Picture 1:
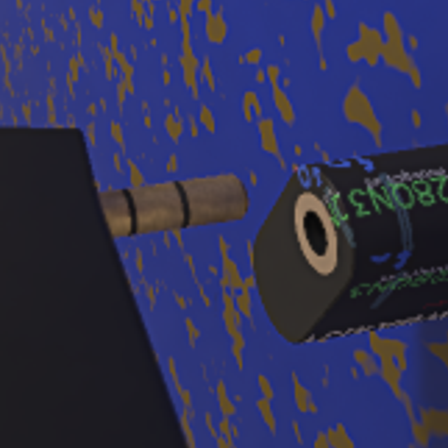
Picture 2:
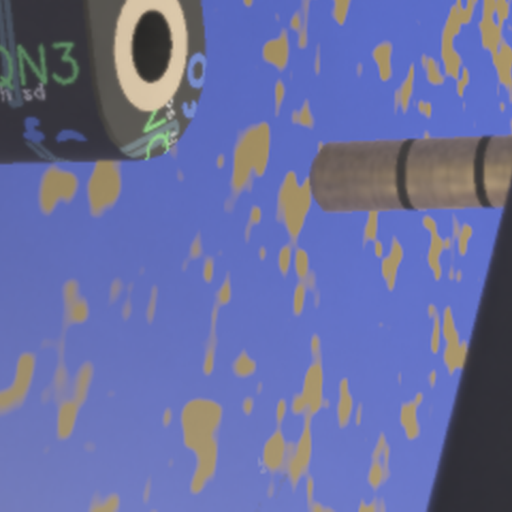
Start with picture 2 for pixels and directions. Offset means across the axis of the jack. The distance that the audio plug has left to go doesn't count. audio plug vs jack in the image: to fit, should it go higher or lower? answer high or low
high
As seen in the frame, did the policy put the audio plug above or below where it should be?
Below
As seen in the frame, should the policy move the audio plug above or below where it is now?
Above
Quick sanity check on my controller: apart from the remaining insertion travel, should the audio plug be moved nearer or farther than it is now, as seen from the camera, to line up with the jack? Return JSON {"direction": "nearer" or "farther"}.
{"direction": "nearer"}
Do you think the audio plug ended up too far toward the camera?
No
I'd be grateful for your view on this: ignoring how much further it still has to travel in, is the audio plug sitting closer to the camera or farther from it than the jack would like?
farther
